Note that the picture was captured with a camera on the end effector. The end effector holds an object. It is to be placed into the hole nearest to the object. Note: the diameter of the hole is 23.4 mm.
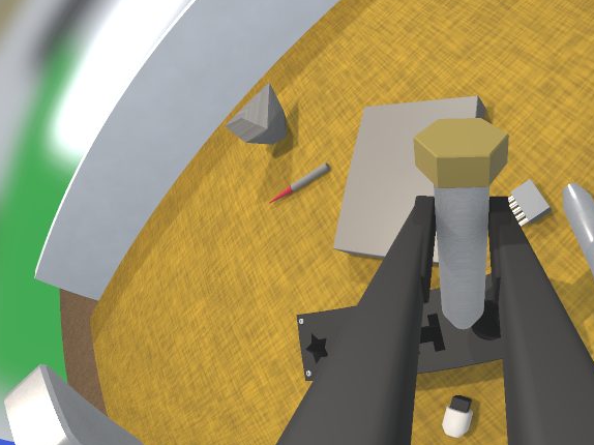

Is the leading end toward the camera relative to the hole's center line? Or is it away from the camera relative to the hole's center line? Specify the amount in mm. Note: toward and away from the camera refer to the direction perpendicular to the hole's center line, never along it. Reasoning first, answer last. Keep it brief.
Leading end at (463, 321), hole at (490, 320)
Gap along the axis ≈ 10.2 mm
Pushed straight in, it lands at (469, 320)
Its miss has a component of 20.4 px away from the camera
Scale that way ≈ 1.73 px/mm
Offset = 20.4 / 1.73 = 11.8 mm
Answer: away, 11.8 mm

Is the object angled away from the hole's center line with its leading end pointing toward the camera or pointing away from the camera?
away

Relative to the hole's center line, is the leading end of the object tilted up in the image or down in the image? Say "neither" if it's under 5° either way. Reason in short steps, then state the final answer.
Leading end at (463, 321)
50 mm back along its center line: (462, 258)
If it were straight, that would be at (420, 323)
The difference has a component of 62.8 px up in the image
At about 2.25 px/mm, that's 62.8 / 2.25 = 27.9 mm
Its rear end leans asin(27.9 / 50) = 34° that way, so its leading end points down in the image
Answer: down
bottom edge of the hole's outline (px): (492, 340)
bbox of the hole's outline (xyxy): [469, 300, 510, 340]
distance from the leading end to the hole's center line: 11.8 mm
